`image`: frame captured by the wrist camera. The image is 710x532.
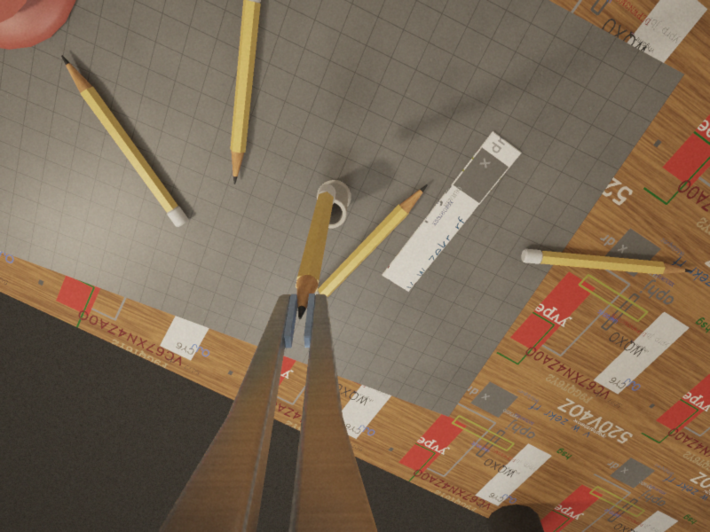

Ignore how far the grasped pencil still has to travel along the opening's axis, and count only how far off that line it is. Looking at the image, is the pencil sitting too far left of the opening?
Yes
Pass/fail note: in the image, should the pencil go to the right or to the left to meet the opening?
To the right
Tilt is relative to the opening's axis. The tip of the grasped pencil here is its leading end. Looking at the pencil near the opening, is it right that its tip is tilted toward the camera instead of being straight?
Yes
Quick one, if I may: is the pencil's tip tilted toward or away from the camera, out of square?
Toward
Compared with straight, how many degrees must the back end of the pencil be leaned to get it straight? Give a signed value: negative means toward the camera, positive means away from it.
-5°
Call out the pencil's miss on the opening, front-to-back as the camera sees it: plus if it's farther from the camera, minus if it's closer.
-18.2 mm
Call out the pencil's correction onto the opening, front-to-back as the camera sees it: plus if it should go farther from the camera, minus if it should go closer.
+18.2 mm
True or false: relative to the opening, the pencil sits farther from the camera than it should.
False
